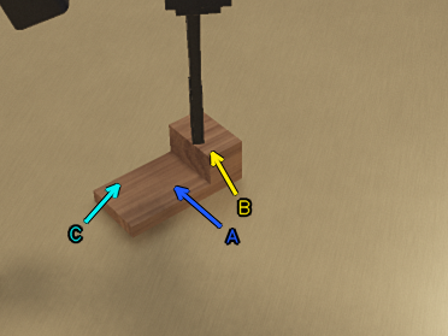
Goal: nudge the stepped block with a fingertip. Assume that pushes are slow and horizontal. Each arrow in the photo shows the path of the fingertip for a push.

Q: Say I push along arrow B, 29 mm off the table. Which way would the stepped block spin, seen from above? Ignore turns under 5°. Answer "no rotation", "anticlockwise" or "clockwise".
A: anticlockwise
